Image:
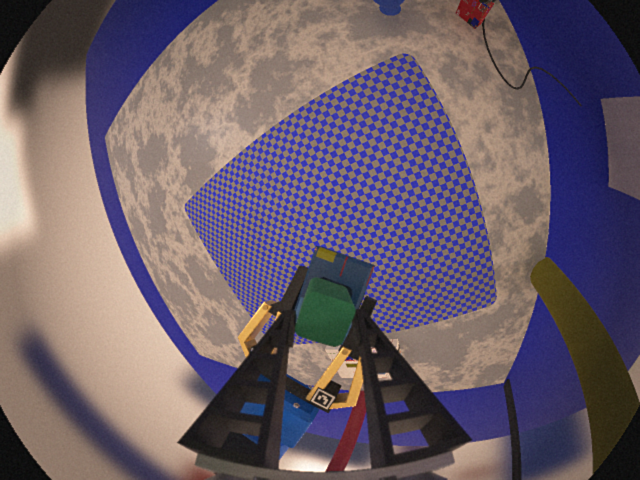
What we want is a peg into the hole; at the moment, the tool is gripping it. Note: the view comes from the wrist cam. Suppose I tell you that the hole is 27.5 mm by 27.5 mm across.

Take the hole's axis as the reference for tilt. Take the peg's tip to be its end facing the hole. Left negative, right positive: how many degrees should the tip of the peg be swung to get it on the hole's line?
17°

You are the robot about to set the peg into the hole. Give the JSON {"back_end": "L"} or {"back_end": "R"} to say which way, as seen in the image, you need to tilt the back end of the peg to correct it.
{"back_end": "L"}

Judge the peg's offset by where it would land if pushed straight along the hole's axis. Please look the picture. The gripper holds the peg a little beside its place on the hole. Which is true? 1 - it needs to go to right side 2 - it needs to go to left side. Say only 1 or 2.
1

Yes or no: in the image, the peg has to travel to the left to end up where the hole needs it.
No

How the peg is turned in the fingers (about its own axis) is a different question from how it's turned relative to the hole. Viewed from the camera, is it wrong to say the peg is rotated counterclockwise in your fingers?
Yes

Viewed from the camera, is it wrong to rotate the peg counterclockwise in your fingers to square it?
No

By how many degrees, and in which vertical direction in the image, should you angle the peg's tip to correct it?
6° down

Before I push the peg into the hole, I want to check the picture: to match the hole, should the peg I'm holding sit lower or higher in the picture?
lower

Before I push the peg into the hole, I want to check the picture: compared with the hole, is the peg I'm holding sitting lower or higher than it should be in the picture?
higher

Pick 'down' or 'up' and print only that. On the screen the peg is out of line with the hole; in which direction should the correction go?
down
